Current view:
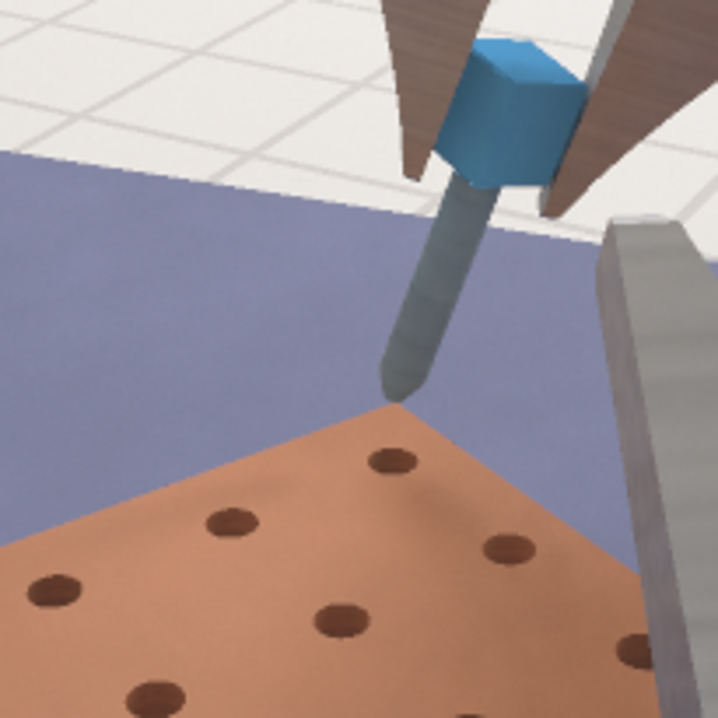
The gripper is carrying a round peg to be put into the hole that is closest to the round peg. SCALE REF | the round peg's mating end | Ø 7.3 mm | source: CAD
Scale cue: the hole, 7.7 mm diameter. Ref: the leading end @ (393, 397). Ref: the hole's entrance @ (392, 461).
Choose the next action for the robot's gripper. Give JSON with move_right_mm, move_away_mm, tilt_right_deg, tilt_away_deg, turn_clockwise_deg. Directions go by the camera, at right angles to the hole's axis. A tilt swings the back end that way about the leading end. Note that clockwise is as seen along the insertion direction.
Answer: {"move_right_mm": -0.2, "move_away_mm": -1.0, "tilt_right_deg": -19, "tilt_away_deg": 1, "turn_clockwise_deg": 0}
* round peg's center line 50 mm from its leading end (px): (507, 101)
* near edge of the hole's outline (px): (392, 475)
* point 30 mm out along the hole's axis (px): (390, 284)
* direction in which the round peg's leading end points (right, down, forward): [-0.30, 0.84, 0.46]
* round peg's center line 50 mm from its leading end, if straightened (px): (389, 82)
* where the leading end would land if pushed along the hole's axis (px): (393, 458)
